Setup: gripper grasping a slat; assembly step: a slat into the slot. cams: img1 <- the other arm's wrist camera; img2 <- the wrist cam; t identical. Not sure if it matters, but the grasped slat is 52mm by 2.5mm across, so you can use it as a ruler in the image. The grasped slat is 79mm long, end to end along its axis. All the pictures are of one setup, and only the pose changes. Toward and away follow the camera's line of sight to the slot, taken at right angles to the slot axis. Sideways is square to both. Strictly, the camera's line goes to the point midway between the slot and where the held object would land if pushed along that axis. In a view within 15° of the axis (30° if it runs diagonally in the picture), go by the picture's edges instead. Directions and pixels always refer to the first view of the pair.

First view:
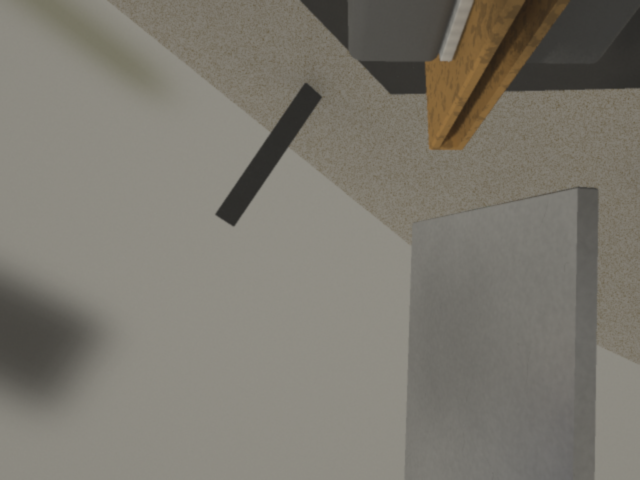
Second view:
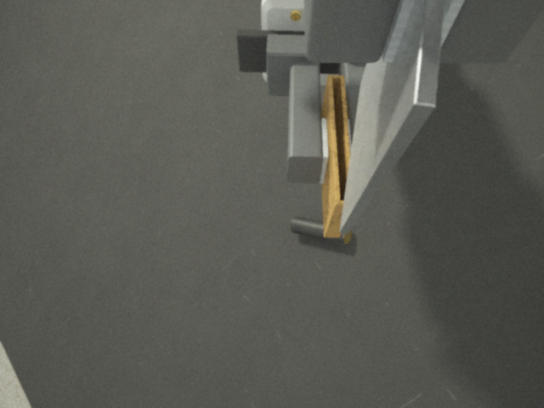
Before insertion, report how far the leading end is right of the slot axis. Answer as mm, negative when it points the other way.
-4.1
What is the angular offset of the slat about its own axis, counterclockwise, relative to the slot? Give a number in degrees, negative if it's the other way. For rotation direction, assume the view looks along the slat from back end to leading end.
-10.3
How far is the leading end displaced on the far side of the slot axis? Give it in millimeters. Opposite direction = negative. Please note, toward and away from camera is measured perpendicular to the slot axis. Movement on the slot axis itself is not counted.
16.4
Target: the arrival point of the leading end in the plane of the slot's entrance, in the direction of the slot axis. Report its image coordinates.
(469, 126)
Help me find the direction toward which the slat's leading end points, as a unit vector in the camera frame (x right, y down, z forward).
[0.04, -1.00, 0.04]

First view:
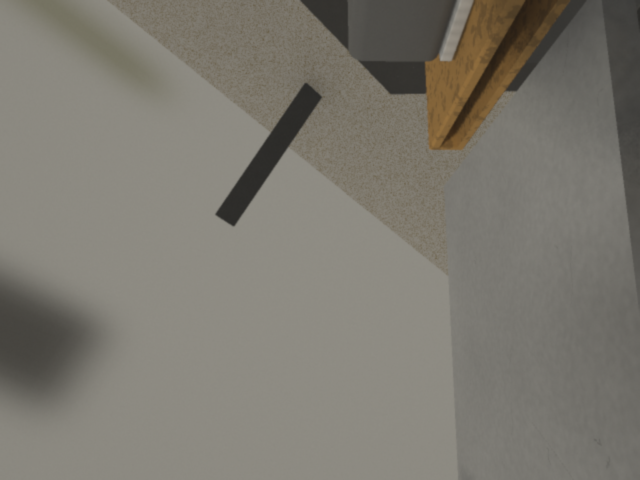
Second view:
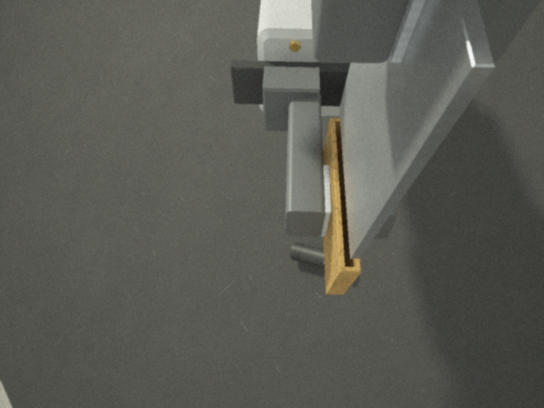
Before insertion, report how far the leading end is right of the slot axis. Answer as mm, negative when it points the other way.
0.0
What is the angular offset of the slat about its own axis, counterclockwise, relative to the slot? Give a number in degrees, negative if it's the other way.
0.0
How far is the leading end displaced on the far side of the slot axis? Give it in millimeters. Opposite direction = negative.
0.0
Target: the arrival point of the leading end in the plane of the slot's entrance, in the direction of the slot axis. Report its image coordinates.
(495, 72)
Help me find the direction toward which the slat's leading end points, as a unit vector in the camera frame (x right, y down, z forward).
[0.00, -0.98, 0.18]

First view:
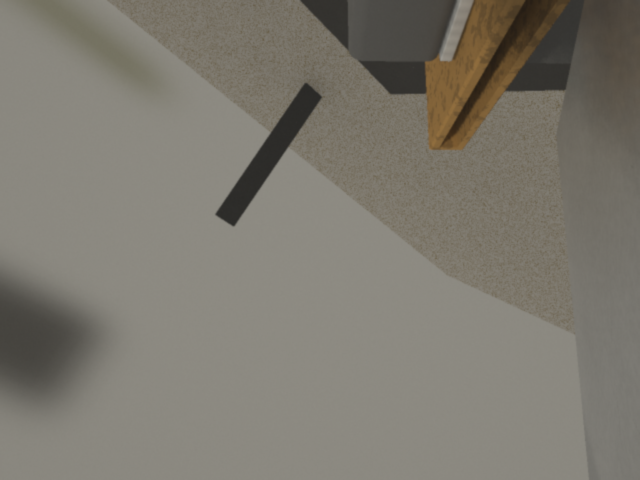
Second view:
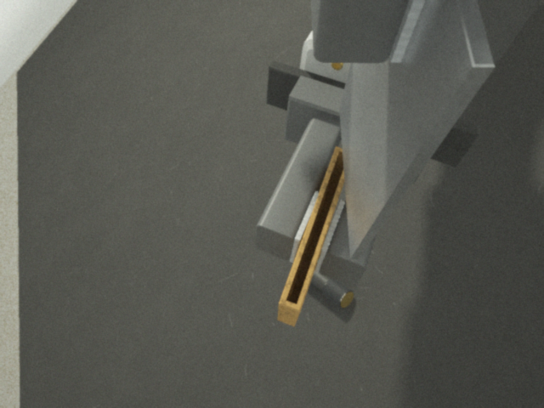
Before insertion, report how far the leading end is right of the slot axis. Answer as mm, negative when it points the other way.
10.0
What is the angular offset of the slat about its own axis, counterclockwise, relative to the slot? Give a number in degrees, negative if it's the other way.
20.3
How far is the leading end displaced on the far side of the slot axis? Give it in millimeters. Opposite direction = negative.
-12.1
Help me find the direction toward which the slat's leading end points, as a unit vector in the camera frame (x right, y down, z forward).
[0.00, -0.98, 0.18]

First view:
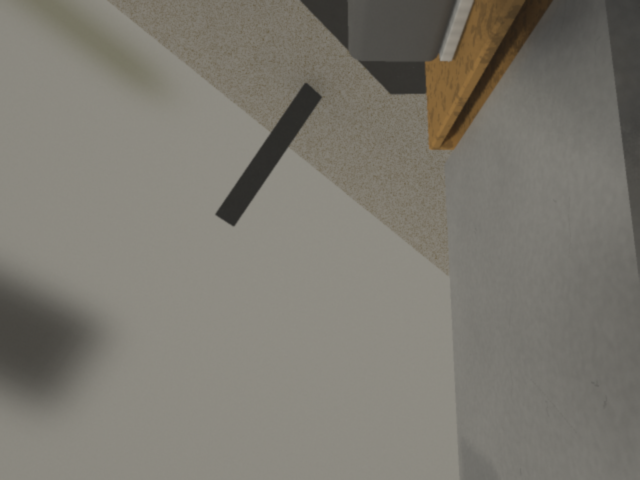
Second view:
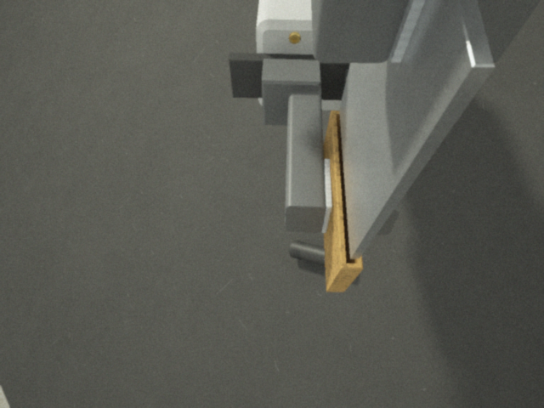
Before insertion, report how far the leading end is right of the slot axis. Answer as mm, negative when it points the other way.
0.2
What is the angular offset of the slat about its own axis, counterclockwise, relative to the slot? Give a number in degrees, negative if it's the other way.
0.0
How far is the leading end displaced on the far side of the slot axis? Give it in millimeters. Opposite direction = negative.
0.1
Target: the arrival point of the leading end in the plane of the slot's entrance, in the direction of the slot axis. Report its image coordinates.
(497, 72)
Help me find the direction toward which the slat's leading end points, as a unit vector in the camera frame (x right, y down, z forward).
[0.00, -0.98, 0.19]

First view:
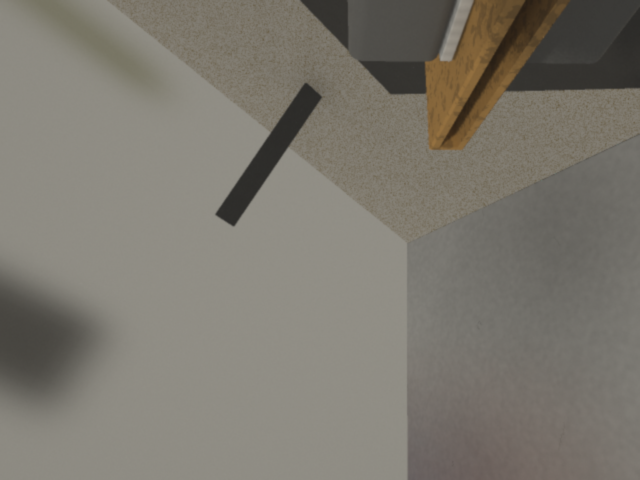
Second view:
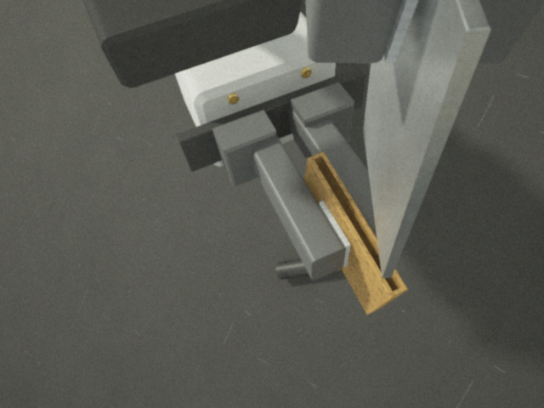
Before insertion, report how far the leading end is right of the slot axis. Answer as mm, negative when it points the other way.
3.4
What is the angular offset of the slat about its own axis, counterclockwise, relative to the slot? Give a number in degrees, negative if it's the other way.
-26.0
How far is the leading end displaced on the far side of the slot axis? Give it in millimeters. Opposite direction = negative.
1.8
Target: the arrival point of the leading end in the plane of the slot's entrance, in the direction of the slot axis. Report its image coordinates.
(523, 74)
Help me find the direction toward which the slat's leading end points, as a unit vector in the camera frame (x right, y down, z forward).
[0.06, -0.94, 0.33]
